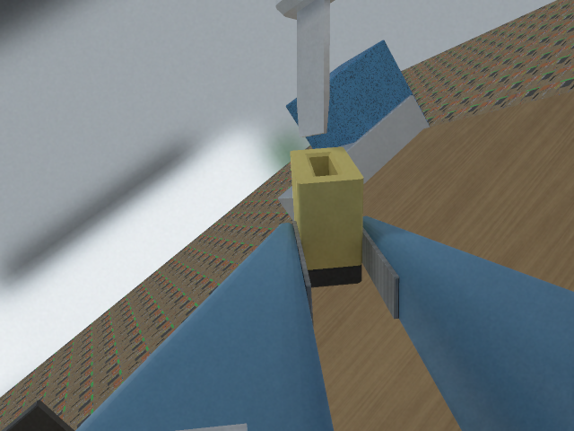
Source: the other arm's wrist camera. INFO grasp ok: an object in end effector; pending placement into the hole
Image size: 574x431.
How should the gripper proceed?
Swing the object's back end 2° left and 21° toward the camera, pivoting on its tip. Roll it 28° clockwise, as seen from its back end. Shift the object 2.2 mm right and 14.4 mm toward the camera. Then guide it straight in.
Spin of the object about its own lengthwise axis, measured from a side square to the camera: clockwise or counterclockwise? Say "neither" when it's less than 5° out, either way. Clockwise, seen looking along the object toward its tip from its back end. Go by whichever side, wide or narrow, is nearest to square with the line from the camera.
counterclockwise
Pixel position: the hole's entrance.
(322, 163)
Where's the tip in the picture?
(312, 135)
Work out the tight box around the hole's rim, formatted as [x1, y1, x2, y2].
[308, 152, 339, 175]
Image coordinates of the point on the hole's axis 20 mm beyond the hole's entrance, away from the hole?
(320, 66)
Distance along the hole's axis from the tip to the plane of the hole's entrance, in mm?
2.7 mm
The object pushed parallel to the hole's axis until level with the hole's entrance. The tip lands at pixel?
(312, 145)
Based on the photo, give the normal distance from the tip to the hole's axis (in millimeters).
14.6 mm
